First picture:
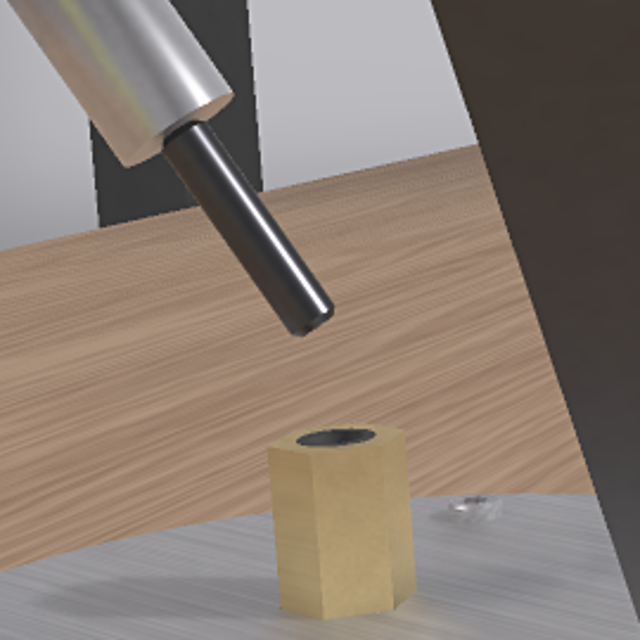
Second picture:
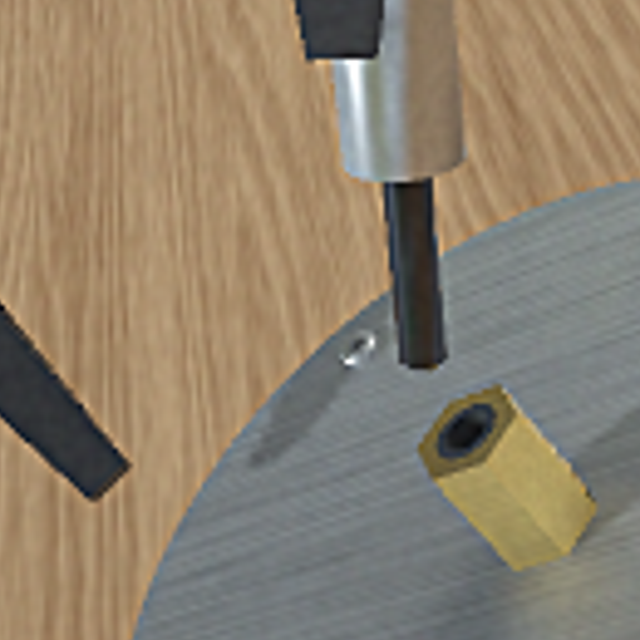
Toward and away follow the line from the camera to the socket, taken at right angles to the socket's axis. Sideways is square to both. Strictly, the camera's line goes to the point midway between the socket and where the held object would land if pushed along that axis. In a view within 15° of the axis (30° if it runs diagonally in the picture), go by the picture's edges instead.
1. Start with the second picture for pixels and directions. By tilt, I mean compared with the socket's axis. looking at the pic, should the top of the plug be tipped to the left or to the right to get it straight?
left
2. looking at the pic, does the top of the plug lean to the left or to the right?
right
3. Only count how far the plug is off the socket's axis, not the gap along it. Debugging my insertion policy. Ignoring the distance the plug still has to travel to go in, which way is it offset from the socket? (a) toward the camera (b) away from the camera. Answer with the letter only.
a
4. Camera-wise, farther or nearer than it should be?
Nearer
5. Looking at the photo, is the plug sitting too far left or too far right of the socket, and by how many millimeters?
Too far right, 1 mm
